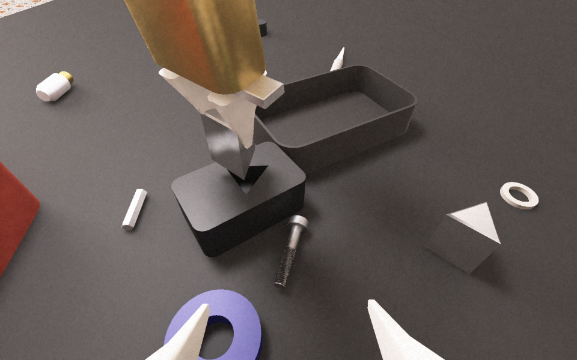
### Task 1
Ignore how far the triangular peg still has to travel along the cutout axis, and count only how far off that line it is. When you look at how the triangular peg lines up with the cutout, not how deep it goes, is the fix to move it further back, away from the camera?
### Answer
No
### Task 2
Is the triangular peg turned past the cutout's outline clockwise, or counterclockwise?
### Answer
counterclockwise
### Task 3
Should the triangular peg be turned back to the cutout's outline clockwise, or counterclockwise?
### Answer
clockwise
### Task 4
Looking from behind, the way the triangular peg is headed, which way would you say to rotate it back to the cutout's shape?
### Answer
Clockwise.
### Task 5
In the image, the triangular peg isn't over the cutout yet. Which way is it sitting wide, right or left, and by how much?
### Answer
Left, 6 mm
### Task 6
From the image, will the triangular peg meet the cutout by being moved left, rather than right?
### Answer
No
